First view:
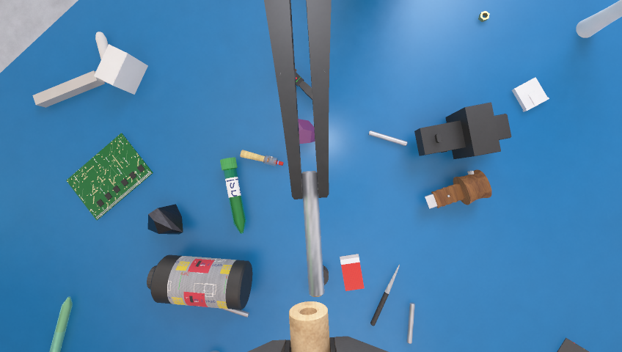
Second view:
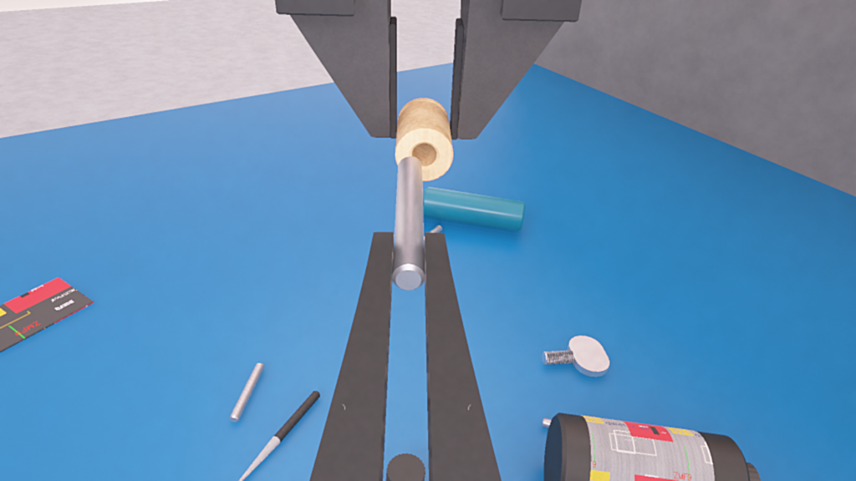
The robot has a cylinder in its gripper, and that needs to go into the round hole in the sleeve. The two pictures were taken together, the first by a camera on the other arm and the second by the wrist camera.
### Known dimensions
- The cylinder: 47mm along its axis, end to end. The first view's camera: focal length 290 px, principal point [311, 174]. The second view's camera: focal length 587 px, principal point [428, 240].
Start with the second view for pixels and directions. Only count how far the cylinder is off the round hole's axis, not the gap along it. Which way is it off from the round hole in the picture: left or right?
Left
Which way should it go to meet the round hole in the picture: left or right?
Right
